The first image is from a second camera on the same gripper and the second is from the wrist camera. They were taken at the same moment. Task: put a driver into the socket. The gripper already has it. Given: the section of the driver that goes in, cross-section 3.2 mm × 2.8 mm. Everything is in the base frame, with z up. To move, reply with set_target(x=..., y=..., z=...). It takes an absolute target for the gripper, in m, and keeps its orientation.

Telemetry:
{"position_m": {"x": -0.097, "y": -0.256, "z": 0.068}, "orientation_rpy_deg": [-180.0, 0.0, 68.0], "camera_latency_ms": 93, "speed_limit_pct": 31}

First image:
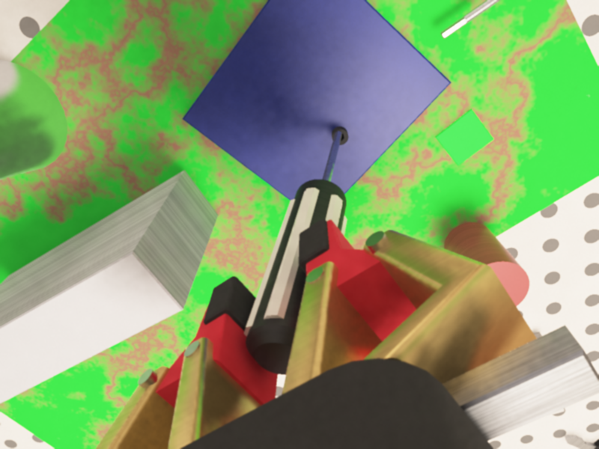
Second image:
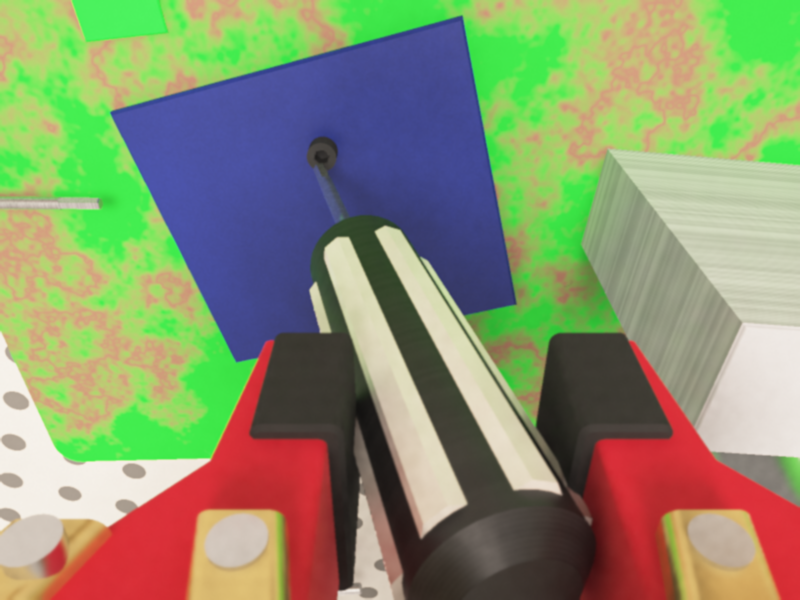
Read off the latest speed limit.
31%
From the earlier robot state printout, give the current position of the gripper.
{"x": -0.097, "y": -0.256, "z": 0.068}
